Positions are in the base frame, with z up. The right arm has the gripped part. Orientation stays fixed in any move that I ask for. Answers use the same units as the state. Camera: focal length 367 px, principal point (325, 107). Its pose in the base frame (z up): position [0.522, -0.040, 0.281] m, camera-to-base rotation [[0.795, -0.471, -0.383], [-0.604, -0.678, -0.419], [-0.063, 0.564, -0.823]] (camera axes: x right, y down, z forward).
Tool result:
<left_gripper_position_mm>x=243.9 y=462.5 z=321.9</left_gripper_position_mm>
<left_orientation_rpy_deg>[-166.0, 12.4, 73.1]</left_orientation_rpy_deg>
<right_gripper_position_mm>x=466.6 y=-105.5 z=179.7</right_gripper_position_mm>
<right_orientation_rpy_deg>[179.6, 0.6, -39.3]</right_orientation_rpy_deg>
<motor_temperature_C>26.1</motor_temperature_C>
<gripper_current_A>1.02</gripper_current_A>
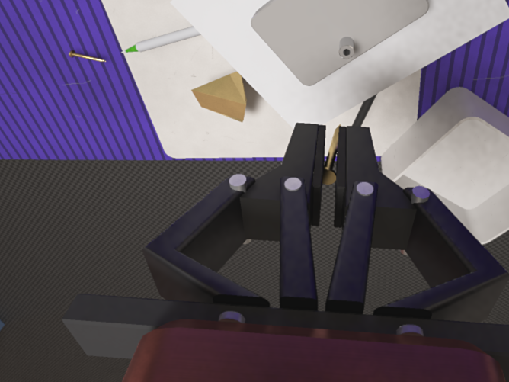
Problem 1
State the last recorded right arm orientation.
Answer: [179.6, 0.6, -39.3]
